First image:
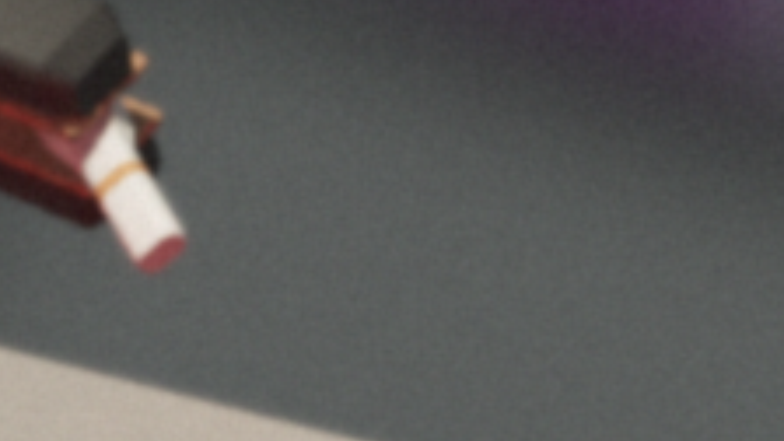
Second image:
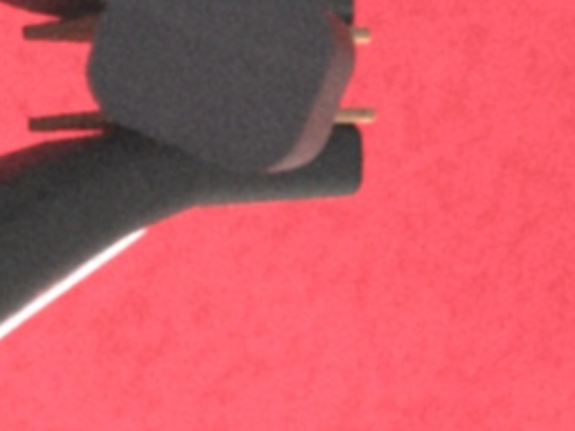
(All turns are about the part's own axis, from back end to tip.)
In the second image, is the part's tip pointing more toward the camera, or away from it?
away
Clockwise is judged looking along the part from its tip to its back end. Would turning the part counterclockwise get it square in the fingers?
no
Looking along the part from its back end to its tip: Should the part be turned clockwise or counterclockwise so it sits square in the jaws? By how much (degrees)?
counterclockwise, 26°
